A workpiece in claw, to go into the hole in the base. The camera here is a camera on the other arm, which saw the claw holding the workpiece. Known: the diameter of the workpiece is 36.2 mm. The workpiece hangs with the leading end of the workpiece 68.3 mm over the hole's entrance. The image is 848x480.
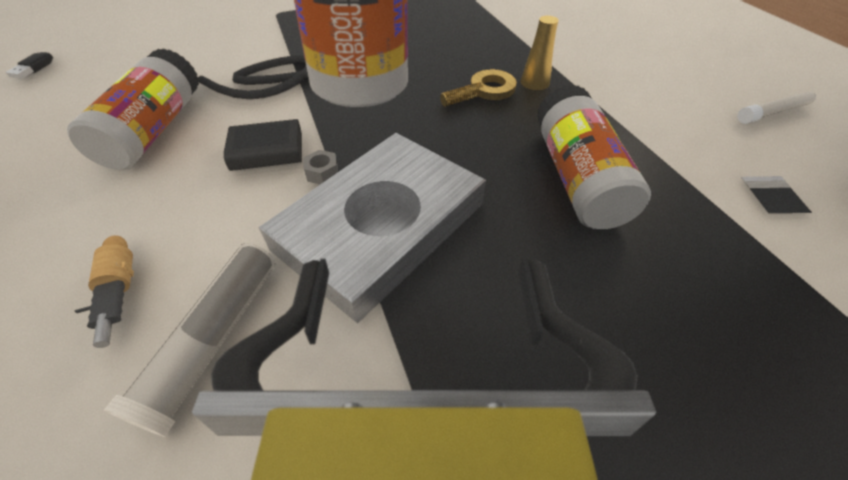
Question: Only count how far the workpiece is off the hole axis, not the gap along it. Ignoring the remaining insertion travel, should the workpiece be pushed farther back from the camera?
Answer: Yes.

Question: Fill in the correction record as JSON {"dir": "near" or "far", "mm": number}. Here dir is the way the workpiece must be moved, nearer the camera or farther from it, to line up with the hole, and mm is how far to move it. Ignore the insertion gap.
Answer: {"dir": "far", "mm": 1.6}

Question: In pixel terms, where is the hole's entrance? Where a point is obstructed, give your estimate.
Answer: [382, 207]

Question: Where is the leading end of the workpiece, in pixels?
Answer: [360, 84]

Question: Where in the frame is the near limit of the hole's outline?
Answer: [386, 235]

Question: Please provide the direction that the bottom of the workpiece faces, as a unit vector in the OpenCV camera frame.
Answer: [-0.02, 0.67, 0.74]

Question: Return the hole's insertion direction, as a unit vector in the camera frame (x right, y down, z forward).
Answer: [0.00, 0.64, 0.77]

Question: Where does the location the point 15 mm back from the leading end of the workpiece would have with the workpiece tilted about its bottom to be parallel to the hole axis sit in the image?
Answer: [354, 44]

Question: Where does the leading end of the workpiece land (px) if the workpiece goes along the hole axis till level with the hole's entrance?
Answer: [377, 209]

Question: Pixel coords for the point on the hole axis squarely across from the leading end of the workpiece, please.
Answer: [367, 81]
